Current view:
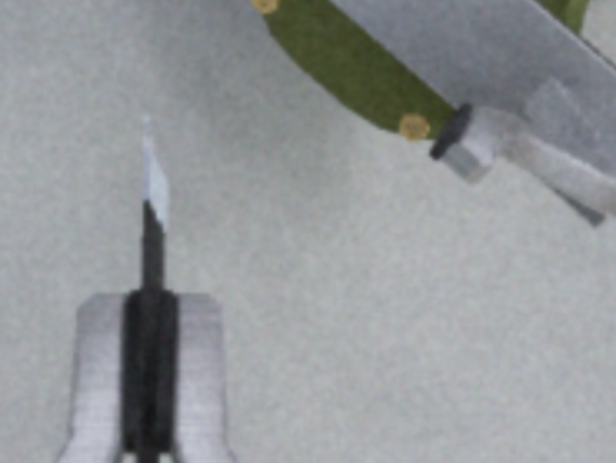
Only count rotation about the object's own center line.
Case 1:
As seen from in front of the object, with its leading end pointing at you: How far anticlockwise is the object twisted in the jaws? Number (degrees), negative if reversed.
-10

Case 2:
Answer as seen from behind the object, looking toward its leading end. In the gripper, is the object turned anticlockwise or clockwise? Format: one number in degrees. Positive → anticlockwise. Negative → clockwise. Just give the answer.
10

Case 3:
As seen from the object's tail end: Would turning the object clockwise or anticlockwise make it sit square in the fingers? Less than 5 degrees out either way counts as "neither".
Clockwise
